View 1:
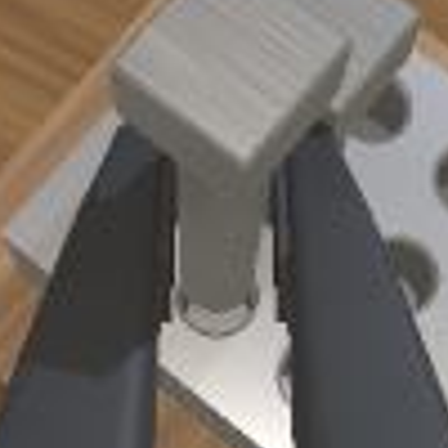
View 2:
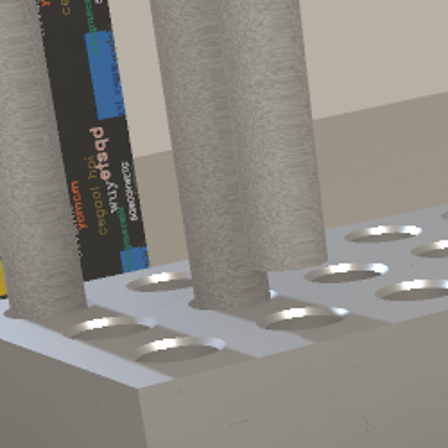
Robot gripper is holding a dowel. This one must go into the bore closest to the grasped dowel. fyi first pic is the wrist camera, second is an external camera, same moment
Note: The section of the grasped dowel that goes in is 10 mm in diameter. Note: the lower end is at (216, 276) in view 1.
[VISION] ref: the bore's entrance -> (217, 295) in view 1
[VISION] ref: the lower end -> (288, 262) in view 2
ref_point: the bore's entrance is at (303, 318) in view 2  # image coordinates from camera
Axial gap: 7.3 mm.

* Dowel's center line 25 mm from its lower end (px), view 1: (219, 229)
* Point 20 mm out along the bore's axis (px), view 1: (216, 260)
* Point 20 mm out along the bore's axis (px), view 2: (282, 163)
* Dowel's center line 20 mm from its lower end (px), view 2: (269, 104)
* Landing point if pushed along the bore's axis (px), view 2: (295, 318)
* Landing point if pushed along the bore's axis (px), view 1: (217, 288)
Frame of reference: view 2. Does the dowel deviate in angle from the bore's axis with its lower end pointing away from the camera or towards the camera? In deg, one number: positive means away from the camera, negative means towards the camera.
-1
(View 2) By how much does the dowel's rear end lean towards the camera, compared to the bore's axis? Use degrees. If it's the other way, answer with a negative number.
-1
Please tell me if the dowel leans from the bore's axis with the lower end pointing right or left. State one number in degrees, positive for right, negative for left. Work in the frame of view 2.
-1
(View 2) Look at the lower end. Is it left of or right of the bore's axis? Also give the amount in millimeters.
0.9 mm left
